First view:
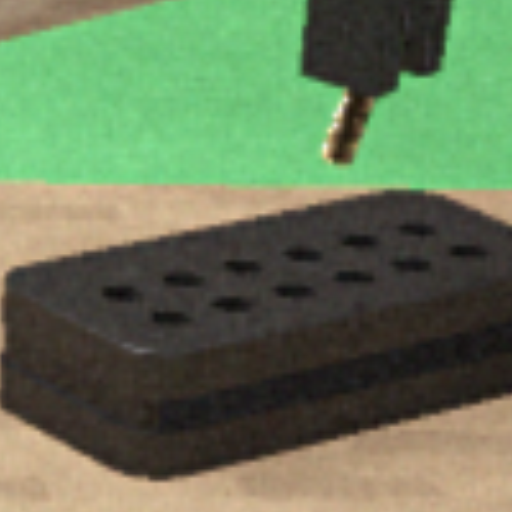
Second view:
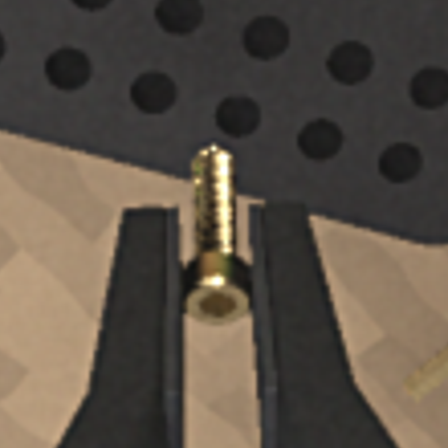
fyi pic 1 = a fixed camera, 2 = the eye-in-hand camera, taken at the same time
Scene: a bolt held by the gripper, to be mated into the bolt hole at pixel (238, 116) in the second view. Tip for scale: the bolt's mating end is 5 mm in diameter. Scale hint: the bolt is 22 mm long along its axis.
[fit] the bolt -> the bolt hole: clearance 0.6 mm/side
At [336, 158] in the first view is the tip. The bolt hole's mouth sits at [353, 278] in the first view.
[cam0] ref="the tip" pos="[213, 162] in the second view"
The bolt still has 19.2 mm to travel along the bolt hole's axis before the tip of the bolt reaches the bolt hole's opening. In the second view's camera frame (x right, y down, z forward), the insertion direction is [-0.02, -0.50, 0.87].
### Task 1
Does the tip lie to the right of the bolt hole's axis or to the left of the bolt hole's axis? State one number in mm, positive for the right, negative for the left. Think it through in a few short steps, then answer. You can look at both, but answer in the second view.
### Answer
Tip at [213, 162], bolt hole at [238, 116]
Gap along the axis ≈ 19.2 mm
Pushed straight in, it lands at [210, 99]
Its miss has a component of 26.1 px to the left
Scale that way ≈ 7.5 px/mm
Offset = 26.1 / 7.5 = 3.5 mm
Final answer: -3.5
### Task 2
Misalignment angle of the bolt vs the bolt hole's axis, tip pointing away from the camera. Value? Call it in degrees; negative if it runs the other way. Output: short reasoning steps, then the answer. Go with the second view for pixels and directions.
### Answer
If it were straight, the bolt would be seen about 26° from end-on
It's seen about 43° from end-on
Its rear end leans 43 - 26 = 17° further from the camera, so its tip points nearer to the camera
Final answer: -17
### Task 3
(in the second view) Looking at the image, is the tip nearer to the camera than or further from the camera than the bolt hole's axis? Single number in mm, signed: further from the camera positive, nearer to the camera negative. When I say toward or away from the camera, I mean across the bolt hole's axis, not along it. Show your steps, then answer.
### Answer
The second view: tip at [213, 162], bolt hole at [238, 116]
The first view: tip at [336, 158], bolt hole at [353, 278]
Let g be the gap along the axis, d the offset away from the second view's camera, and s the offset to the right in the second view
s ≈ -3.5 mm
In the second view it looks 5.3 mm out along the axis: 0.41 g + 0.91 d + 0.02 s = 5.3
In the first view it looks 17.4 mm out along the axis: 0.94 g - 0.15 d + 0.3 s = 17.4
Solving: g = 19.2 mm, d = -2.7 mm
Final answer: -2.7
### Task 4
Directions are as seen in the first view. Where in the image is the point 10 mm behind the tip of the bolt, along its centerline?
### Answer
[358, 101]
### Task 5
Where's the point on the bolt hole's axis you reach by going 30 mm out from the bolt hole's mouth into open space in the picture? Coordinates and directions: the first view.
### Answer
[369, 87]
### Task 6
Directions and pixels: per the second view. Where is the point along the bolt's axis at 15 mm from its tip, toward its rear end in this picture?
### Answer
[216, 255]
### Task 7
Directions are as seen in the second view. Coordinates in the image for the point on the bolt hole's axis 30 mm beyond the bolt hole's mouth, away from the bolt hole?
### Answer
[247, 225]
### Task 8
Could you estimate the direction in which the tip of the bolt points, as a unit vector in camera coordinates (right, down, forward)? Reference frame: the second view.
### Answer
[-0.02, -0.73, 0.68]
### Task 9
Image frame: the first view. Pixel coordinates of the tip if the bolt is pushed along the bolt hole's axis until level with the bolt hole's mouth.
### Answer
[326, 280]
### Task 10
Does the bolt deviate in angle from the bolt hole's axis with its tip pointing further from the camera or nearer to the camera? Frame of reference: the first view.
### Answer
further
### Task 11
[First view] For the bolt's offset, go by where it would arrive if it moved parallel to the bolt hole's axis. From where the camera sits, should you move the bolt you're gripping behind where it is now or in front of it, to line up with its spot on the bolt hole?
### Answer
Behind
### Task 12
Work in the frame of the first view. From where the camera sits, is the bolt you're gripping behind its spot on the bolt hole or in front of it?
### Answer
In front
